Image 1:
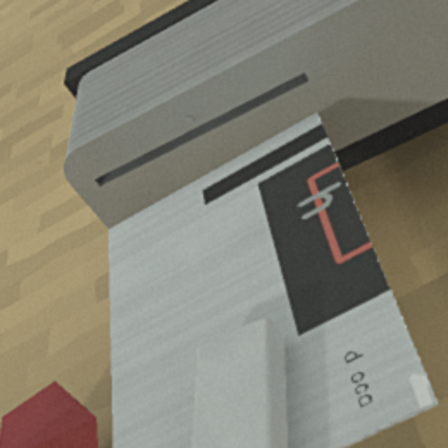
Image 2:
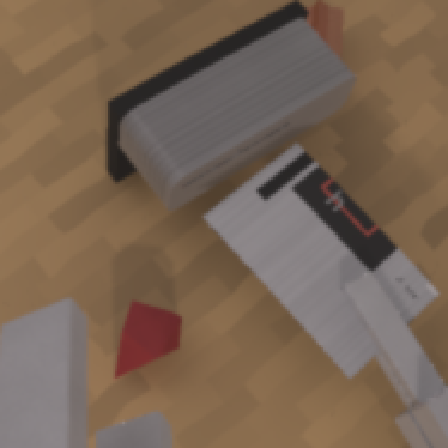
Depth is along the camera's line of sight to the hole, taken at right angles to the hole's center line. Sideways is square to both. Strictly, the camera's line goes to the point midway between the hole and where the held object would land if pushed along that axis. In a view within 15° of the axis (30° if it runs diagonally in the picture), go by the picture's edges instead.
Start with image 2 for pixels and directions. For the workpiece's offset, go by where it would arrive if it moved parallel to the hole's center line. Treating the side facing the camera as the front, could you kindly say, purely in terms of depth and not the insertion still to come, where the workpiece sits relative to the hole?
Behind it

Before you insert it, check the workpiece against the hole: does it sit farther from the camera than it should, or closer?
Farther

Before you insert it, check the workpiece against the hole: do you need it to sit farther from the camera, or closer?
Closer

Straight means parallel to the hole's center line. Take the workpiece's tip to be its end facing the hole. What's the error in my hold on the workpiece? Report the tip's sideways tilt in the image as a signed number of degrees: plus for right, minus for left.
-6°

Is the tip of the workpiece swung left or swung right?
It's swung left.

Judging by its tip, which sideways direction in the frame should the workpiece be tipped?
Right

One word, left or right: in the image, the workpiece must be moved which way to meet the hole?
right

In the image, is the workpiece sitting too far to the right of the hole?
No

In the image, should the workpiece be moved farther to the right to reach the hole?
Yes
